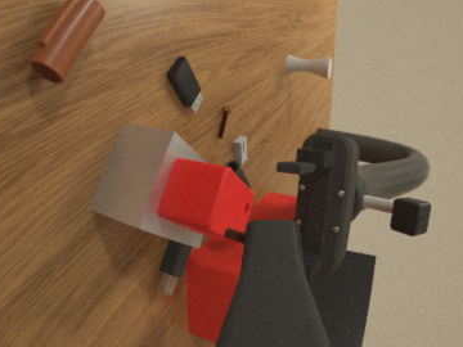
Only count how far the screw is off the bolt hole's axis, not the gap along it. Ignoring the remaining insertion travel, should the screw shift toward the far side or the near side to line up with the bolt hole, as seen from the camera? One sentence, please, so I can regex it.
It should shift toward the far side.
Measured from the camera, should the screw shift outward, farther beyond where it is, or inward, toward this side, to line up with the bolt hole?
Outward
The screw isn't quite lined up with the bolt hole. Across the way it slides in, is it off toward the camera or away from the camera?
toward
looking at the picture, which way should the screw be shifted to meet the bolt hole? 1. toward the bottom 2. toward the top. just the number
2
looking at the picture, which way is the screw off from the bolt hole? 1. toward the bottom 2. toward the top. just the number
1
